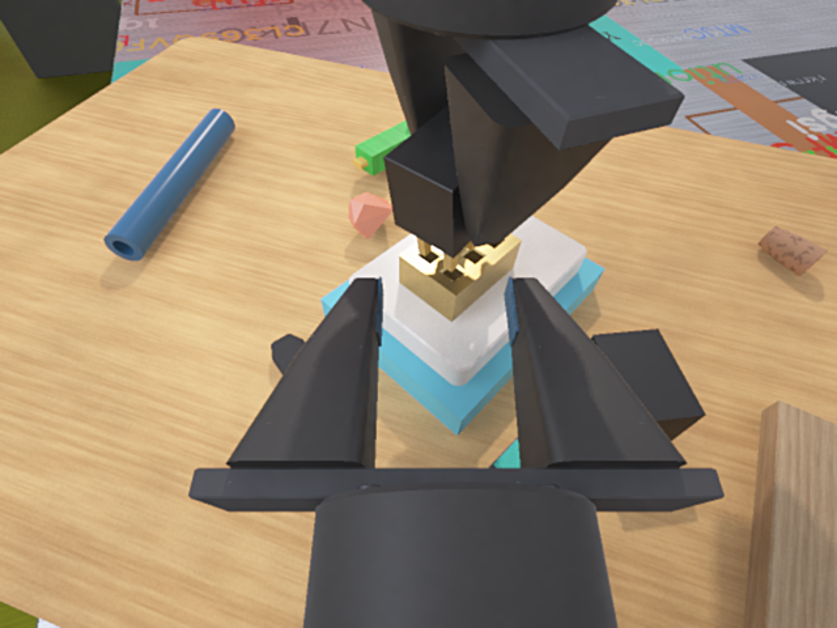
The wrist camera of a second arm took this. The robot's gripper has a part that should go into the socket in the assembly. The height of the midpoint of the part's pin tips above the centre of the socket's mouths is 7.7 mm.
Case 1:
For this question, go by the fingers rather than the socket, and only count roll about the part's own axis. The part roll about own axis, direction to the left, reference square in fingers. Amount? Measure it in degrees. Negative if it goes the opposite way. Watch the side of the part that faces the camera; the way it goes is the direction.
-28.7
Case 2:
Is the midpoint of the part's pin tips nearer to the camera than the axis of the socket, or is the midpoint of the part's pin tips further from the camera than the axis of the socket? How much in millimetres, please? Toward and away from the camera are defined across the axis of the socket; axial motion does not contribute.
Nearer, 3.7 mm
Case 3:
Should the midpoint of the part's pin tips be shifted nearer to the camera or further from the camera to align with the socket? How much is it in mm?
Further, 3.7 mm
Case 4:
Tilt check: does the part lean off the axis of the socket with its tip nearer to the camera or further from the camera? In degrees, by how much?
Further, 5.5°
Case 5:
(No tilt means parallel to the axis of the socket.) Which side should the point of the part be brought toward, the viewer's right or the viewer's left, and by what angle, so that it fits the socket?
The viewer's left, 5.8°
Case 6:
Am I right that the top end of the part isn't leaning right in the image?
Yes
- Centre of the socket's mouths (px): (461, 247)
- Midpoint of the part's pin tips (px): (457, 238)
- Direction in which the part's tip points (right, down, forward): [0.08, 0.54, 0.84]
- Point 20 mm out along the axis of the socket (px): (468, 206)
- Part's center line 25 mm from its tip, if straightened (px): (466, 181)
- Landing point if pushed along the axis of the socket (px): (455, 253)
